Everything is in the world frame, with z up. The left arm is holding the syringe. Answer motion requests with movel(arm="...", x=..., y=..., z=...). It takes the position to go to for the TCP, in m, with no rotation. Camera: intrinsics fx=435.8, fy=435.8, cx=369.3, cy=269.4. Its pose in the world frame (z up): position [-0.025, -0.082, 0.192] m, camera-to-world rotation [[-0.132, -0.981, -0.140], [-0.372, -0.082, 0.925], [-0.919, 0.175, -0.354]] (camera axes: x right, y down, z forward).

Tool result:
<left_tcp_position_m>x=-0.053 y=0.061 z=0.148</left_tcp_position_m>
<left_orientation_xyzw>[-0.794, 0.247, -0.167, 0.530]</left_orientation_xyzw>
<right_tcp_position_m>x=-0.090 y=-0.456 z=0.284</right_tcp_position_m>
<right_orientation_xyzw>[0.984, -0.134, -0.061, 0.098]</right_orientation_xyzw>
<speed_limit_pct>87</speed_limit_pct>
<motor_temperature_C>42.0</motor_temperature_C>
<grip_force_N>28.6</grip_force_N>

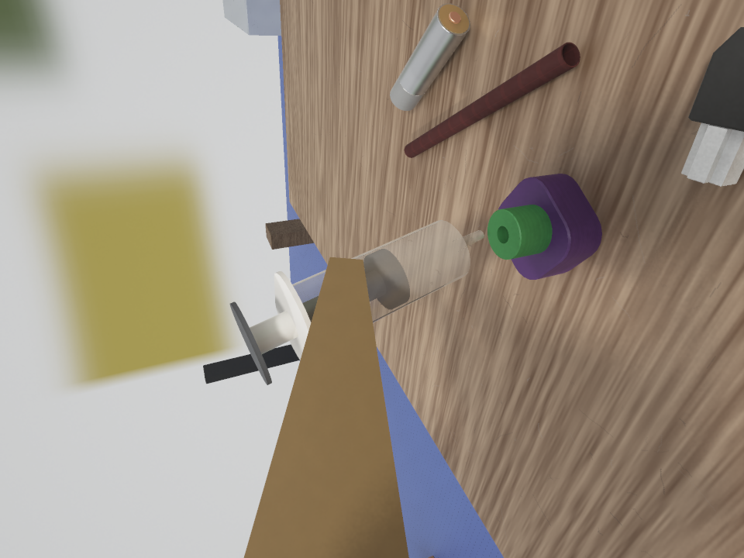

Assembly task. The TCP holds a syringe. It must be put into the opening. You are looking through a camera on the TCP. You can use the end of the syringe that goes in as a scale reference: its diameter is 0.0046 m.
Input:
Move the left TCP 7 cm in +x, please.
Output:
movel(arm="left", x=0.017, y=0.061, z=0.148)
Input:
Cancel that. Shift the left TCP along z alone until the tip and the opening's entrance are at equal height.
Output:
movel(arm="left", x=-0.053, y=0.061, z=0.140)
